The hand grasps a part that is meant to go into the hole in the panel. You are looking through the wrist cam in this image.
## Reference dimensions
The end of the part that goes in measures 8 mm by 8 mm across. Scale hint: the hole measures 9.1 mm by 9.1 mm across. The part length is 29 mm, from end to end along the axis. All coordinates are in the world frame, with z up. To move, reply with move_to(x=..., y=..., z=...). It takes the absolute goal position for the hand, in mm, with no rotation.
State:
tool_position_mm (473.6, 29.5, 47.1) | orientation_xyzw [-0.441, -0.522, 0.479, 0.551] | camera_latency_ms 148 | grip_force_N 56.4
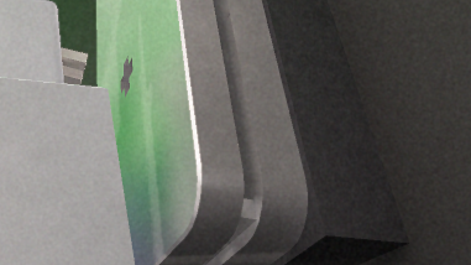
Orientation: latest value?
[-0.441, -0.522, 0.479, 0.551]
